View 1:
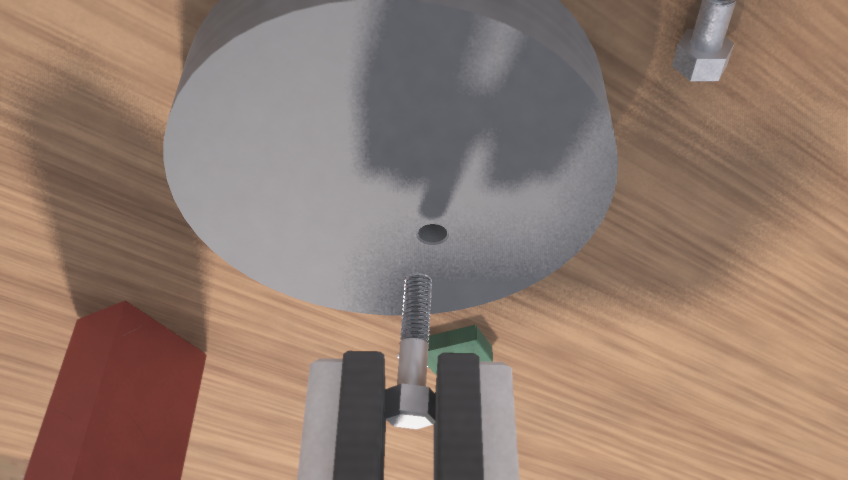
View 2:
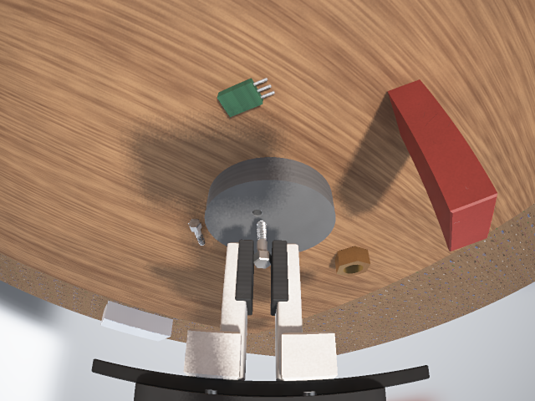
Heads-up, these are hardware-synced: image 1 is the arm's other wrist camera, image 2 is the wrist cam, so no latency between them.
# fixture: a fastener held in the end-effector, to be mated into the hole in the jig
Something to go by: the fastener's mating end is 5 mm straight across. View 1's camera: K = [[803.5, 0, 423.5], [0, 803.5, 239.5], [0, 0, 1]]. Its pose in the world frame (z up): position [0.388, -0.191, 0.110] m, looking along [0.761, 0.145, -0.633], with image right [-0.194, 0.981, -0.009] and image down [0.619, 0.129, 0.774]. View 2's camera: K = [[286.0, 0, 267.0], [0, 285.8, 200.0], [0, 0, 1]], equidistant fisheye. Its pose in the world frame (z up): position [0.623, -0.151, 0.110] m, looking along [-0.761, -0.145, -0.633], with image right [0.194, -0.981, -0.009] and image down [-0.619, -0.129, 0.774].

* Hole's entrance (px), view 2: x=257, y=213
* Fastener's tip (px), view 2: x=261, y=223
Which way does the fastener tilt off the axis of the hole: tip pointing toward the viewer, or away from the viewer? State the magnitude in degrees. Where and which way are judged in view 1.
Toward, 9.3 degrees
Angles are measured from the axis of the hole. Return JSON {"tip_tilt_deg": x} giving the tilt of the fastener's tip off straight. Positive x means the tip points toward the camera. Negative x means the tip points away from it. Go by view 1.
{"tip_tilt_deg": 9.3}
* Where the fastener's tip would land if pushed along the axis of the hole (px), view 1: x=419, y=241
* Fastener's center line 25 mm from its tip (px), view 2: x=262, y=262
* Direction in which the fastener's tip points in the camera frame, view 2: [-0.04, -0.66, 0.75]
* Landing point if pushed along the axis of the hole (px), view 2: x=261, y=210
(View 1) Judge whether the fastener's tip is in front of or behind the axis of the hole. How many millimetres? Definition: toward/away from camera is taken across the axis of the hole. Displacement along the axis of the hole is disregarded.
Behind, 2.0 mm
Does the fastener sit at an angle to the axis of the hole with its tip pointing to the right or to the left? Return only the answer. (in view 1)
Right
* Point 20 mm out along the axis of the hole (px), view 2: x=256, y=244
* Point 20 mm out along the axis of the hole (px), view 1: x=432, y=327
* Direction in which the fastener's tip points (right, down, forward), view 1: [0.06, -0.87, 0.50]
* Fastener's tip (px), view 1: x=418, y=279
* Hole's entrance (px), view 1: x=432, y=234
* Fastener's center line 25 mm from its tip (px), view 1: x=409, y=415
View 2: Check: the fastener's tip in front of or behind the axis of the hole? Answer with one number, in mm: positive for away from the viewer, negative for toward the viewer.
-2.1
